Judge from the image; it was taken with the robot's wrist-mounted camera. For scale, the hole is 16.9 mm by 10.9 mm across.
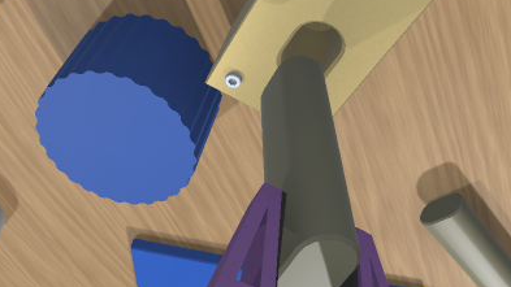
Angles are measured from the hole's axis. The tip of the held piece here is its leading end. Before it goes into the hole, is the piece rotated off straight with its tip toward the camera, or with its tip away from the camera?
It's rotated with its tip away from the camera.
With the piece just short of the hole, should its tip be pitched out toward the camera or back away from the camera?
Out toward the camera
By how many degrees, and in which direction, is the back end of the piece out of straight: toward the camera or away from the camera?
8°, toward the camera
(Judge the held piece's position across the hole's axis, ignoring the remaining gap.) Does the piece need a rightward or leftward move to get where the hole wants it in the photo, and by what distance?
Rightward, 1.9 mm
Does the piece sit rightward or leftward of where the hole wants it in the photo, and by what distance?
Leftward, 1.9 mm
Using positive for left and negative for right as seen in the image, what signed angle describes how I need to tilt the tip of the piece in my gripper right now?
-12°
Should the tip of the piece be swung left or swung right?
It should be swung right.
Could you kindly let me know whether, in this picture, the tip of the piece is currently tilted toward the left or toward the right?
The tip is tilted toward the left.
